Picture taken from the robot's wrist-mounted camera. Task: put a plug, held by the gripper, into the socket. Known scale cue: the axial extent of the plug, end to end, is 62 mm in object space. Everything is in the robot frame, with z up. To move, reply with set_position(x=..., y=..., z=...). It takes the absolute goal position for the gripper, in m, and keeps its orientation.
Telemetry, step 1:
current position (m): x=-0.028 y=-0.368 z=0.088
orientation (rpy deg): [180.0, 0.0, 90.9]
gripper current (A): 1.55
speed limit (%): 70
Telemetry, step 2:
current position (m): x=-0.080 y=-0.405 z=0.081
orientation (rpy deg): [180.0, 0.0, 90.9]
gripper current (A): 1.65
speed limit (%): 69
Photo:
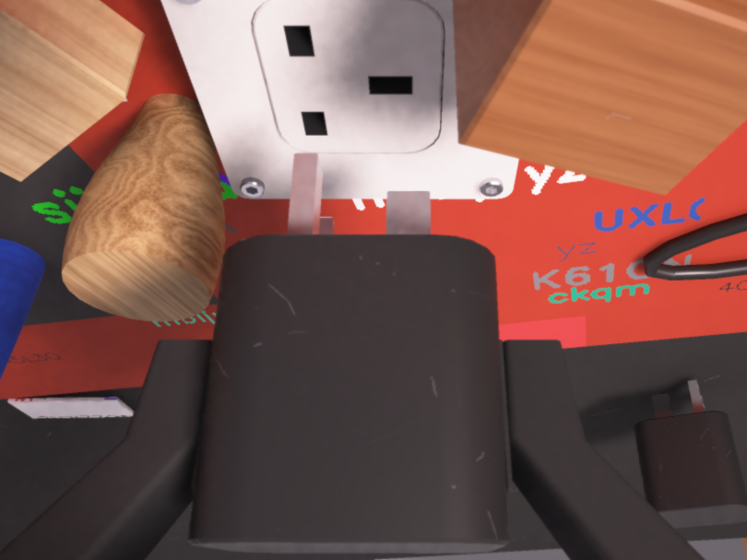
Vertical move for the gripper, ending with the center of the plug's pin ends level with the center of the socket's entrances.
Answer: set_position(x=-0.080, y=-0.405, z=0.054)
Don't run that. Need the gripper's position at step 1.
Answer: x=-0.028 y=-0.368 z=0.088
